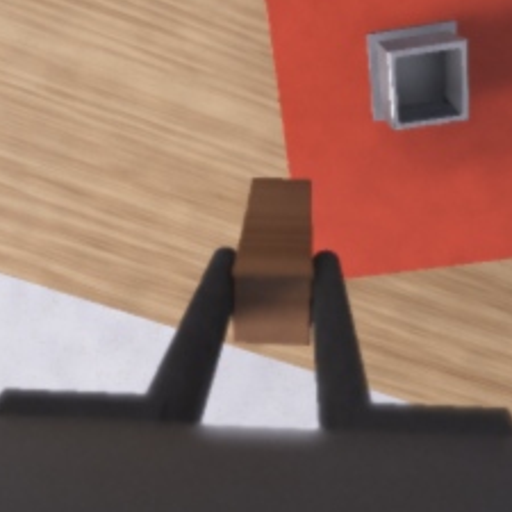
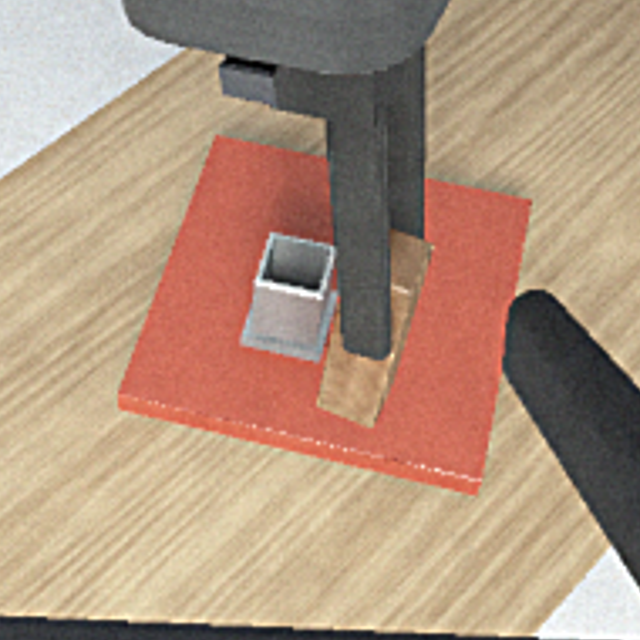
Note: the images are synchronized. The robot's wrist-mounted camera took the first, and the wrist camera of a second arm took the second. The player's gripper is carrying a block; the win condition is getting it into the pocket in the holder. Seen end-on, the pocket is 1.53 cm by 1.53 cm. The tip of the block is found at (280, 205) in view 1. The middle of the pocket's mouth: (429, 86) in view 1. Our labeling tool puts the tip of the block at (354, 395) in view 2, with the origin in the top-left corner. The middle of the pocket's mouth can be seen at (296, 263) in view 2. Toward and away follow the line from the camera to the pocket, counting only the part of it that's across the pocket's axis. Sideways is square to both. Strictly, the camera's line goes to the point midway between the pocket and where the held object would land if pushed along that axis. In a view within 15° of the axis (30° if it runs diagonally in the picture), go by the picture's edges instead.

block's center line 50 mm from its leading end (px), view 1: (272, 302)
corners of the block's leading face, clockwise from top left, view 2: (338, 363), (391, 384), (371, 427), (317, 406)
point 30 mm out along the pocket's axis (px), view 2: (306, 183)
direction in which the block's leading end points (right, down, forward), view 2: [-0.02, 0.54, 0.84]
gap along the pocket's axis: 2.5 mm
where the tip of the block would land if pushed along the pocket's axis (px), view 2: (353, 401)
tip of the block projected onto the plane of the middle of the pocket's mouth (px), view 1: (280, 202)

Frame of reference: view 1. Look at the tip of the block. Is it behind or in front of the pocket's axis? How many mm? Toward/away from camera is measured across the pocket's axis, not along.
behind, 13.0 mm

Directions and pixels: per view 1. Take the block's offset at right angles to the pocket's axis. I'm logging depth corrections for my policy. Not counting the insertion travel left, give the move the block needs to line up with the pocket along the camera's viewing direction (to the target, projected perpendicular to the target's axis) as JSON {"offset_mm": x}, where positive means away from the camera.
{"offset_mm": -13.0}

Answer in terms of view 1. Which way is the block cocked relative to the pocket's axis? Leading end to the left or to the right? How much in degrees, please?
right, 2.2 degrees

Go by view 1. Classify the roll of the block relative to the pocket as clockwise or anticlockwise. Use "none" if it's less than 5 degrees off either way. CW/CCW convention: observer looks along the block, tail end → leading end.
clockwise

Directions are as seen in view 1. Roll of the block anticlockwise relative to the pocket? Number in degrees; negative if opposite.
-9.4

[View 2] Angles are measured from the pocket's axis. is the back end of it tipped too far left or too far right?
right

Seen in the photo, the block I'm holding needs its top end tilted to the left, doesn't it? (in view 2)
Yes
